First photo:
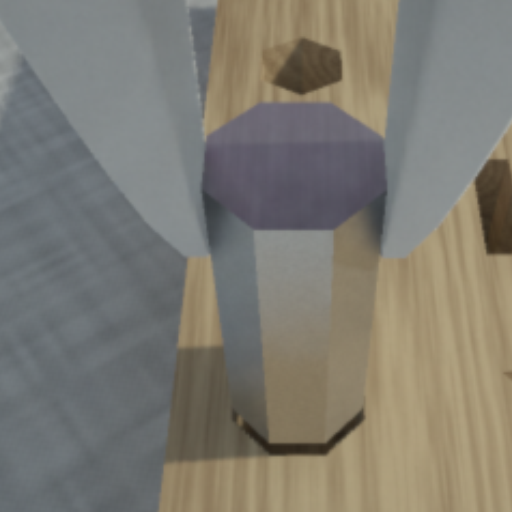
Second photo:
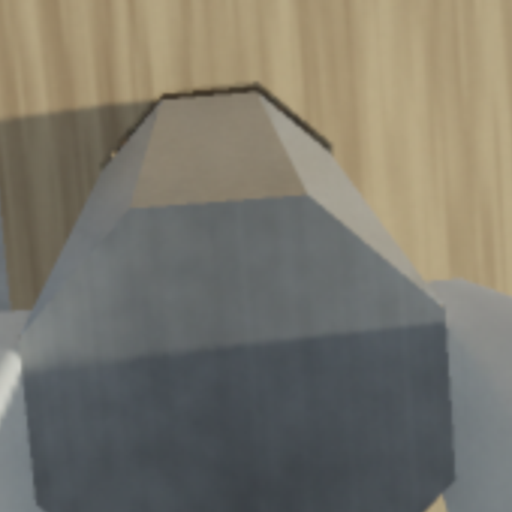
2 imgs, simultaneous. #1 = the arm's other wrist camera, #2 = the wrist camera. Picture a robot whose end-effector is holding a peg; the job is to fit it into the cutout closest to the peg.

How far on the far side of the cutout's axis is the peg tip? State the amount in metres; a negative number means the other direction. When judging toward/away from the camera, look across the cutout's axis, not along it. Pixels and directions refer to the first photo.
-0.0001

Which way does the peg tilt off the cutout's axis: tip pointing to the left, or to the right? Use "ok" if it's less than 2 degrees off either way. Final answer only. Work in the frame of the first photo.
ok
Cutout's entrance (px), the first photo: (298, 395)
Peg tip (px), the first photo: (297, 385)
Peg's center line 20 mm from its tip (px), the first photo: (296, 312)
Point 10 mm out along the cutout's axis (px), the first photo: (298, 362)
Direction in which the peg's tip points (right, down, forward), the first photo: [-0.02, 0.60, 0.80]
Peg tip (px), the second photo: (218, 208)
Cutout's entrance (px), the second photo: (218, 200)
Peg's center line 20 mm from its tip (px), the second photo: (223, 262)
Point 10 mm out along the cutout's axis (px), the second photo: (220, 223)
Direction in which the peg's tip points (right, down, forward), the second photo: [0.07, -0.12, 0.99]
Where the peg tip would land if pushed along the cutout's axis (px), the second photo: (218, 201)
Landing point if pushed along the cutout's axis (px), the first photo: (297, 395)
